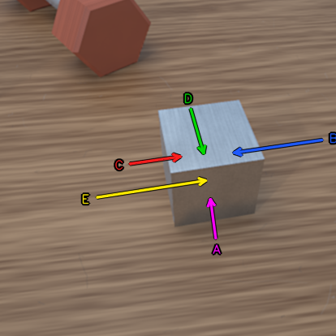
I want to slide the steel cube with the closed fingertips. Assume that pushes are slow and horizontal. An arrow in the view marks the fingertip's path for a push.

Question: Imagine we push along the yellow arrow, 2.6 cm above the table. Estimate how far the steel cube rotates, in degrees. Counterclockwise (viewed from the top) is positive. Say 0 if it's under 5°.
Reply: 32
